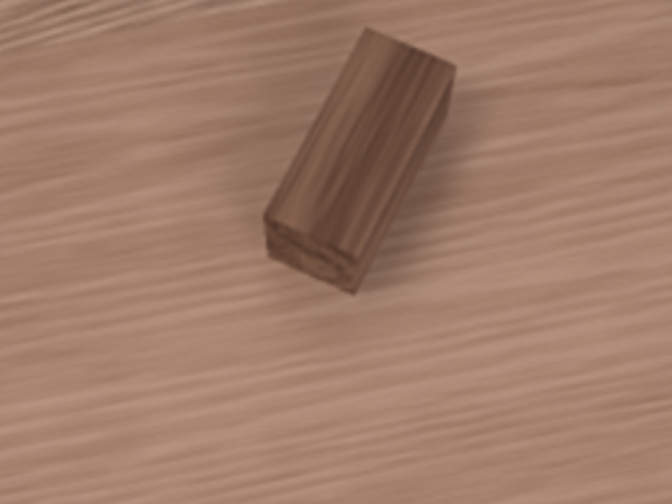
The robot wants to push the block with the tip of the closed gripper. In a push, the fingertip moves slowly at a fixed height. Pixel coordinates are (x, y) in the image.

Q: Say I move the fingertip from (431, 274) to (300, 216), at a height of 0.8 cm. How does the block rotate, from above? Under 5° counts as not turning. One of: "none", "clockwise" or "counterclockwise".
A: clockwise

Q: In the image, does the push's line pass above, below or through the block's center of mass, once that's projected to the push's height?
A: Below it

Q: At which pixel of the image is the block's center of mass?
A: (360, 163)

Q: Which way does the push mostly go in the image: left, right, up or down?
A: left
